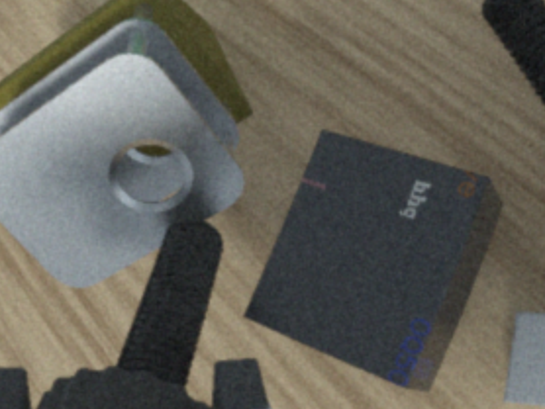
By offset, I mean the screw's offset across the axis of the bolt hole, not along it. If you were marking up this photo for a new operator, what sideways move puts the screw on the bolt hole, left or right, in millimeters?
Left, 12 mm
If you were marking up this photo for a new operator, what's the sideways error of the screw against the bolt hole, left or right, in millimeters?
Right, 12 mm
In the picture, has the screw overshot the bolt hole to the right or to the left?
It has overshot to the right.
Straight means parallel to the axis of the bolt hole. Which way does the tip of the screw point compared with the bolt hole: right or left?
Right
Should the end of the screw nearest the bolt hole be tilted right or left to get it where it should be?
left
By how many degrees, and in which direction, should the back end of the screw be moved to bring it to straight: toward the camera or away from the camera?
3°, toward the camera
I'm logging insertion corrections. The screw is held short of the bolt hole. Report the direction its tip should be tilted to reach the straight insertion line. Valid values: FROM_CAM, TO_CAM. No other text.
FROM_CAM
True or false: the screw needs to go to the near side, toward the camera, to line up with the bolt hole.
True
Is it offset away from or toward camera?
Away
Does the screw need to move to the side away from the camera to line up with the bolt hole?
No
